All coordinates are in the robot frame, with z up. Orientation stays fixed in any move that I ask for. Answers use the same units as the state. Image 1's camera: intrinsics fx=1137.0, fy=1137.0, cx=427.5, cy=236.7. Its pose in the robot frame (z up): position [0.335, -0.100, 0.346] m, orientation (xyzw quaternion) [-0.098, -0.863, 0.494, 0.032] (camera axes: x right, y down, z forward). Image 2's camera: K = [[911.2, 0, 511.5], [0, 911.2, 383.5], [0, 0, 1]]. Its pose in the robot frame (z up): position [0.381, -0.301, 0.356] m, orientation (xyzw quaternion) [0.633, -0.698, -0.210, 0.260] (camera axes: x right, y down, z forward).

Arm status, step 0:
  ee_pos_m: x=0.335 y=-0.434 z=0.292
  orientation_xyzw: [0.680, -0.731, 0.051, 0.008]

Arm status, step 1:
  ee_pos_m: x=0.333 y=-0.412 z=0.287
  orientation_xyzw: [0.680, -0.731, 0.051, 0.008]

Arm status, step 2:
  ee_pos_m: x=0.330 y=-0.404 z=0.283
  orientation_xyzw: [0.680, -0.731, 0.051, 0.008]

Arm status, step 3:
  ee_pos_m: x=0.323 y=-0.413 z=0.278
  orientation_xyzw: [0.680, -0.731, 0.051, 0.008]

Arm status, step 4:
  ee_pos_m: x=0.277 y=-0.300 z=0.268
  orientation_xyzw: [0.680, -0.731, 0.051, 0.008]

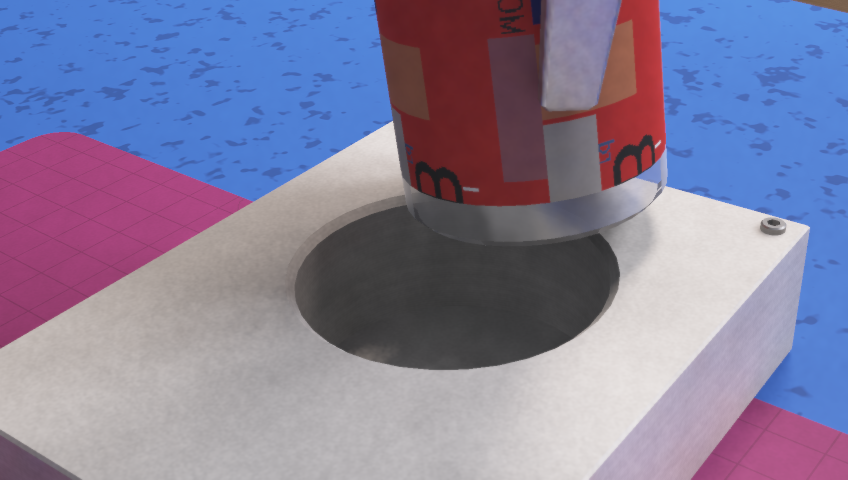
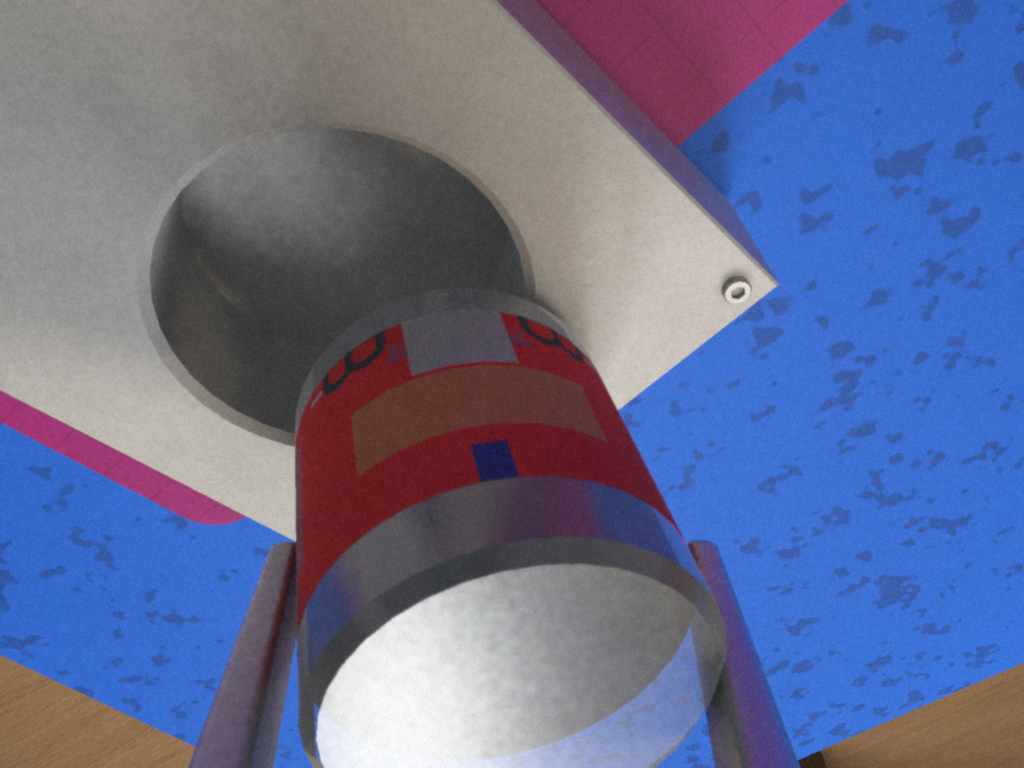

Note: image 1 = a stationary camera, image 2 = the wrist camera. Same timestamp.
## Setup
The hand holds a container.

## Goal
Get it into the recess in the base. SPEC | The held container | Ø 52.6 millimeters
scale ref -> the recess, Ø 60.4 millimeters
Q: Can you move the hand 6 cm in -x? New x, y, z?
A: x=0.217 y=-0.300 z=0.268
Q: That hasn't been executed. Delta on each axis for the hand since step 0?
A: x=-0.058 y=0.134 z=-0.024
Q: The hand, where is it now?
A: x=0.277 y=-0.300 z=0.268
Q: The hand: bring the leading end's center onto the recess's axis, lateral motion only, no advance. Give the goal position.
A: x=0.298 y=-0.285 z=0.268
